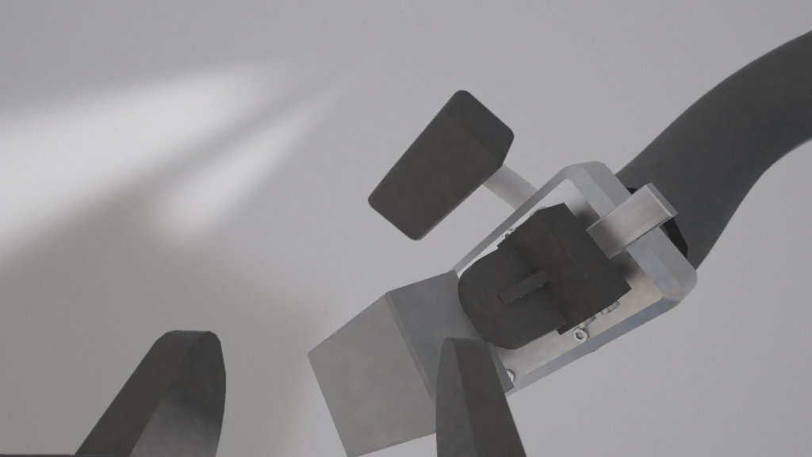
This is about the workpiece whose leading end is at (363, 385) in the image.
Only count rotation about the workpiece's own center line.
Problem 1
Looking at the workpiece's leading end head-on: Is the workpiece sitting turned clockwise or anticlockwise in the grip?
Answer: Clockwise

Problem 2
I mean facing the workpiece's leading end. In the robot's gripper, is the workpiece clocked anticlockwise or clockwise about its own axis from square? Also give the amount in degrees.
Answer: Clockwise, 6°

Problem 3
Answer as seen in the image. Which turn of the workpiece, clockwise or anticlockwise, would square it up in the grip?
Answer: Anticlockwise

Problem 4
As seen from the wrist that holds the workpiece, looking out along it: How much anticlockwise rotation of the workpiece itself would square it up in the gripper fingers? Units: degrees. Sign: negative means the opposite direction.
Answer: -6
